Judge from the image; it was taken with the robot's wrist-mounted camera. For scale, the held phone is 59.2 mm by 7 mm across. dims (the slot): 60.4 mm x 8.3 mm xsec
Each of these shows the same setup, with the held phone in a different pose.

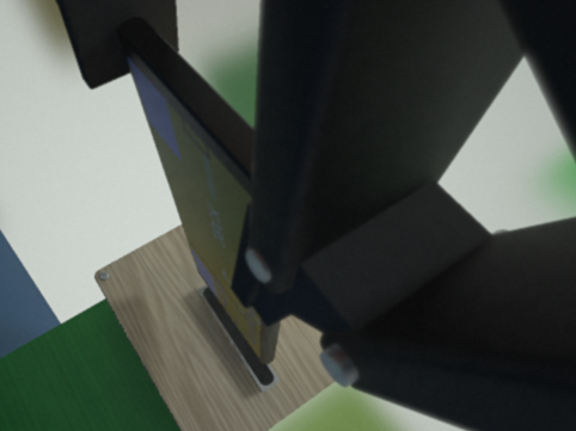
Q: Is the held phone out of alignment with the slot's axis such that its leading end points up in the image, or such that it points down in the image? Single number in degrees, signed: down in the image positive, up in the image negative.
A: 7
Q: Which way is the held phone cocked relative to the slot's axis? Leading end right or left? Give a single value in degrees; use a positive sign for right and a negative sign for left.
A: 10
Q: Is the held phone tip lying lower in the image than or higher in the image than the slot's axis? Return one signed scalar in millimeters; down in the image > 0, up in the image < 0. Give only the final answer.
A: -7.4
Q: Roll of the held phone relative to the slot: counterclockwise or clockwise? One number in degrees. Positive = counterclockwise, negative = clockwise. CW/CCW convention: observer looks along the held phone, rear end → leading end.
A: 0
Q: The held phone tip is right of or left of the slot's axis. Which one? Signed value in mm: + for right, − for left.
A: -5.0
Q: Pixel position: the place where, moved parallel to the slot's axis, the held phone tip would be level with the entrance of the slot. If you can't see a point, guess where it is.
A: (227, 319)

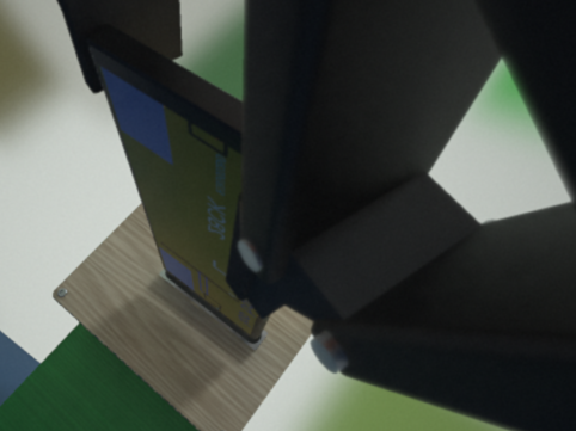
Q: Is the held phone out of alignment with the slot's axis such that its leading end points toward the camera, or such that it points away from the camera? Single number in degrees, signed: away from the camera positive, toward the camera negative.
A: 0
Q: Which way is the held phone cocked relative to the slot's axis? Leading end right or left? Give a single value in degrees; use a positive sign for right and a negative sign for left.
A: 0
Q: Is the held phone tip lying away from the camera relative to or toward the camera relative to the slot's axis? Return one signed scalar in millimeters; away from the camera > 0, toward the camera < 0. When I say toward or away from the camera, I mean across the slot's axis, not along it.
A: -0.1
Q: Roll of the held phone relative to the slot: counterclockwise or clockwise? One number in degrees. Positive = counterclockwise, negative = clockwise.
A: 0
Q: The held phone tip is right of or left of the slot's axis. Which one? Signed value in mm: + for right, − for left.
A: -0.3
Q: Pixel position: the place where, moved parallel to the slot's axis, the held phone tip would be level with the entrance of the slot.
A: (211, 302)

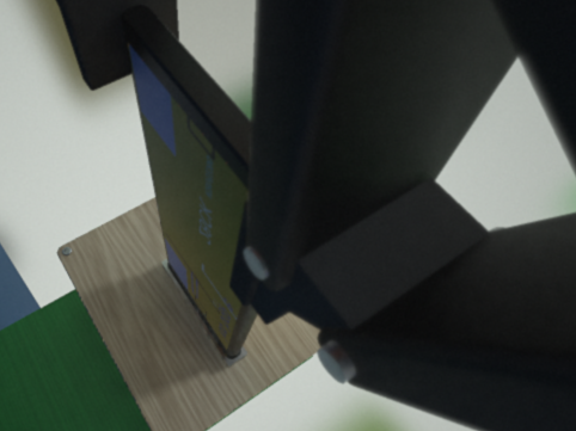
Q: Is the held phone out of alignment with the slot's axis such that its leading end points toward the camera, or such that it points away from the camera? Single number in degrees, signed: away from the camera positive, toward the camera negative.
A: 0
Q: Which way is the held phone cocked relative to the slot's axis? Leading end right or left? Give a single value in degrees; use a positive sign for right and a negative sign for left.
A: 0
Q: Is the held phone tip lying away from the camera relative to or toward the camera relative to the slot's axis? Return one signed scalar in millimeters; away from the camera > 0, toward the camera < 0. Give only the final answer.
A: 0.0
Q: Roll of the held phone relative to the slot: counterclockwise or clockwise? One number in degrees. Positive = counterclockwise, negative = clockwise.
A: 0
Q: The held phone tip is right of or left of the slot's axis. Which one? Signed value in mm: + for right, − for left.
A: 0.0
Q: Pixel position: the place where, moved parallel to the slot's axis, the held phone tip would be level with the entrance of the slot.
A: (202, 305)

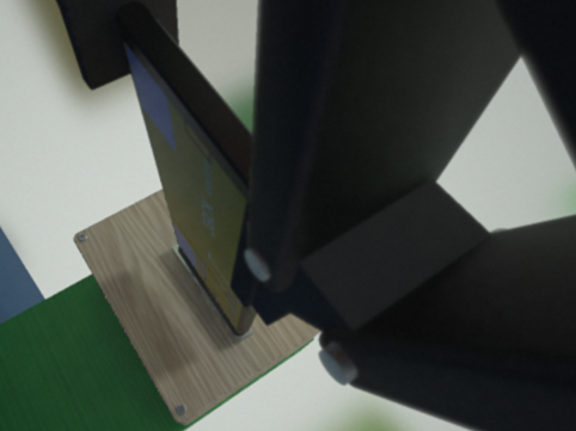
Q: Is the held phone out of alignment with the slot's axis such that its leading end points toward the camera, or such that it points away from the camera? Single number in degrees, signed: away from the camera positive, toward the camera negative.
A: 5
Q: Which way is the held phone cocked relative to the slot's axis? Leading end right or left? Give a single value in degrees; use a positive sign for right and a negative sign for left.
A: 2
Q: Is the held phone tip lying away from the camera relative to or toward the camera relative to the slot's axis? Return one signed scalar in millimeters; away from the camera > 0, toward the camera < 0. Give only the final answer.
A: -2.7
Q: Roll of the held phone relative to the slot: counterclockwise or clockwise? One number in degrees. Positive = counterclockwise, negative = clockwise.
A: 0
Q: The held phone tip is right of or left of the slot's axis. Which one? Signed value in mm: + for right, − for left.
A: 0.3
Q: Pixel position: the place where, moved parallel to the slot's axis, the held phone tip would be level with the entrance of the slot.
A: (211, 291)
